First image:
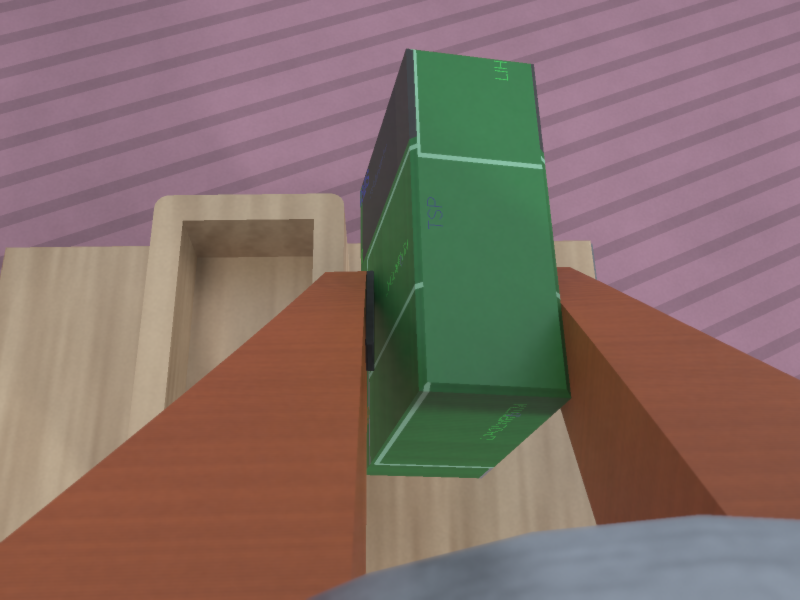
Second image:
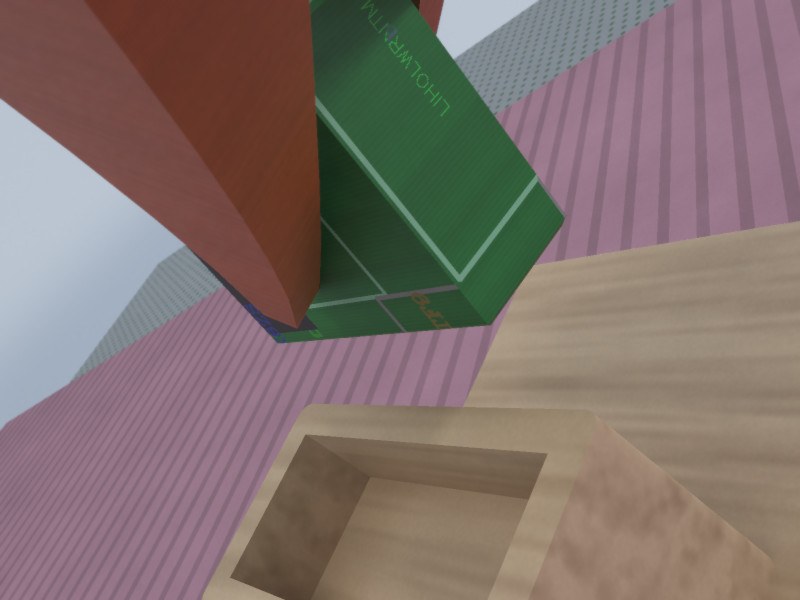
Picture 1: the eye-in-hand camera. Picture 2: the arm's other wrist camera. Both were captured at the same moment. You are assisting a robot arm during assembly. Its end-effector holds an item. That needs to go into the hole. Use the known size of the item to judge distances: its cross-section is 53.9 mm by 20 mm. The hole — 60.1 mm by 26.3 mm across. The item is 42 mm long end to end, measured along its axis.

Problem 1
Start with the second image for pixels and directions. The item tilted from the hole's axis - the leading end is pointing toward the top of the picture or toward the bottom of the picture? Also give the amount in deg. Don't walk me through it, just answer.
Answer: 11° down
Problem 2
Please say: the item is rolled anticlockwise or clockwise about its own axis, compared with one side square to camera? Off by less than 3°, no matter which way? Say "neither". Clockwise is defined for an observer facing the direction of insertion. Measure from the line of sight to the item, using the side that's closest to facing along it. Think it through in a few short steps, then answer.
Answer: Across its leading end, its midline runs from (372, 335) to (440, 250)
Square to the camera, that would run from (360, 331) to (454, 252)
So it's rolled about 30° anticlockwise
Answer: Anticlockwise
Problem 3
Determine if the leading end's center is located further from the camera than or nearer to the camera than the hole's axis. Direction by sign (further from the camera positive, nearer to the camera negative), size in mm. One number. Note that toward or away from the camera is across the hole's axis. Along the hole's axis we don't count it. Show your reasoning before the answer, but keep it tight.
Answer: The second image: leading end at (407, 291), hole at (364, 525)
The first image: leading end at (416, 328), hole at (239, 358)
Let g be the gap along the axis, d the offset away from the second image's camera, and s the offset downward in the second image
s ≈ -30.8 mm
In the second image it looks 12.3 mm out along the axis: 0.85 g + 0.52 d + 0.07 s = 12.3
In the first image it looks 30.6 mm across the axis (right is positive): 0.64 d - 0.77 s = 30.6
Solving: g = 10.4 mm, d = 10.8 mm
Answer: 10.8
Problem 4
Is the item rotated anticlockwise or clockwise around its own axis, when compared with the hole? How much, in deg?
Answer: 1° anticlockwise
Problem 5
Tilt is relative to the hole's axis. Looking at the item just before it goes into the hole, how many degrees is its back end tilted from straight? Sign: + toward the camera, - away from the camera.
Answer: -3°
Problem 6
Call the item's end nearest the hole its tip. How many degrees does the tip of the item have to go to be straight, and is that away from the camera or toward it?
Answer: 3°, away from the camera
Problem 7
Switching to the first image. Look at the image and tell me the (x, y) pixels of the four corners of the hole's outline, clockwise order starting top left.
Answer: (182, 220), (314, 218), (306, 518), (153, 520)
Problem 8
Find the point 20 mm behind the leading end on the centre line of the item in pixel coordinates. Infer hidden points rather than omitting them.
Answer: (444, 278)
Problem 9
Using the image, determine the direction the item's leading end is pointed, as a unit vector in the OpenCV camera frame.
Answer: [-0.21, 0.43, 0.88]
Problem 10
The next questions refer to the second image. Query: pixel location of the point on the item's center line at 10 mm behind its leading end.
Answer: (365, 242)
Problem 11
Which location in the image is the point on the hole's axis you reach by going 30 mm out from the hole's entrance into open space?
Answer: (191, 416)
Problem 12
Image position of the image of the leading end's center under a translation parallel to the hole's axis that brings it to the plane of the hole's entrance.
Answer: (455, 329)
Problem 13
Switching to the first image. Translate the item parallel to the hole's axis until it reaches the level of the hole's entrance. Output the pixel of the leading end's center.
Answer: (414, 351)
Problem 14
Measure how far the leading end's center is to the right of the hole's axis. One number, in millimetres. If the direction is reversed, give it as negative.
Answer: 32.4
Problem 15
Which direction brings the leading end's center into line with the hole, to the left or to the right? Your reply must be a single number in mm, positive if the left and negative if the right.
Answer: 32.4
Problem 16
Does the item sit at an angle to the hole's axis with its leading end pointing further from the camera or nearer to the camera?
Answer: Further
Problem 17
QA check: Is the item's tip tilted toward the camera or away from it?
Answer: The tip is tilted 3° away from the camera.
